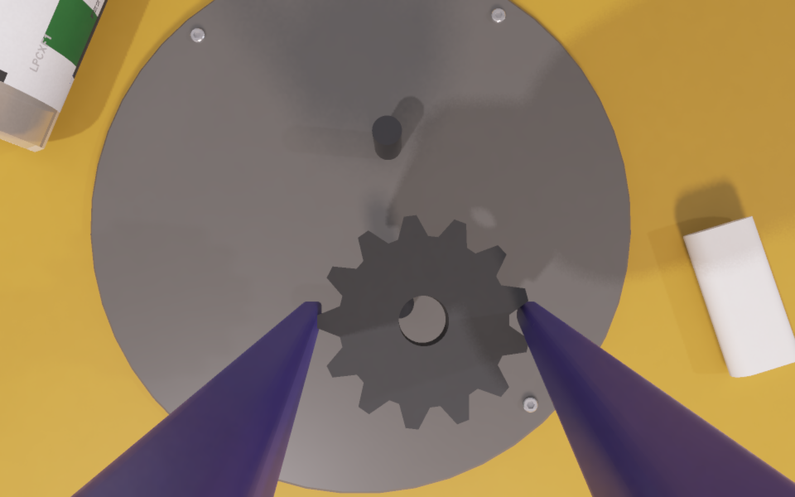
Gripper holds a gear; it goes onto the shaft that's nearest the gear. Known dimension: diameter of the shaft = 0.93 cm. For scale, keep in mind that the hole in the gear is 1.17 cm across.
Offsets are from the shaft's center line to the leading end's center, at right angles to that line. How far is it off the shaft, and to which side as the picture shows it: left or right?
5.8 mm to the right

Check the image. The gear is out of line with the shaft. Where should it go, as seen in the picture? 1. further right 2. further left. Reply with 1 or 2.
2

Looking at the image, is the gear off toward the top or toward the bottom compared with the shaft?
It's off toward the bottom of the image.

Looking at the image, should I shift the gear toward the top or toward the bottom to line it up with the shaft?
Shift it toward the top of the image.
